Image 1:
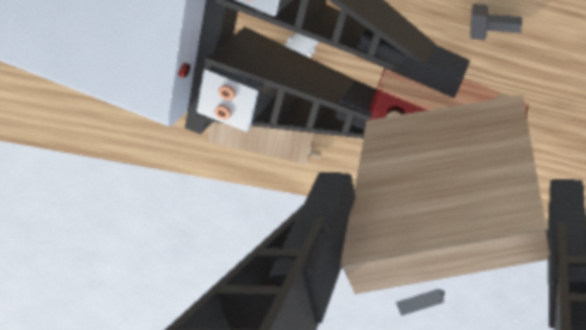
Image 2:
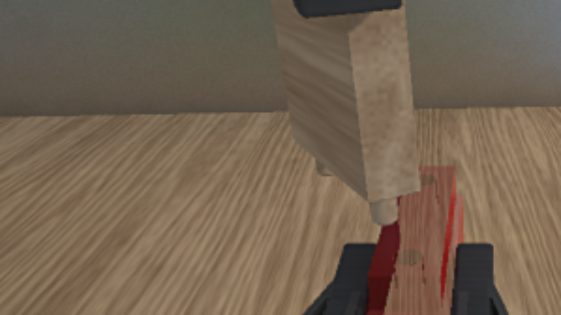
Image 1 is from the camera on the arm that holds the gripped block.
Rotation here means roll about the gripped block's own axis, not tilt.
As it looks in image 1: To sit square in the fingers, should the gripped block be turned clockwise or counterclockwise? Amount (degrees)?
9 deg clockwise
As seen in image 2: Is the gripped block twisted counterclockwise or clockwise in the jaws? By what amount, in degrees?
9 deg counterclockwise
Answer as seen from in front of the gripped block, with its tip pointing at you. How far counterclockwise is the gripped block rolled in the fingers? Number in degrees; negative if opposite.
-9
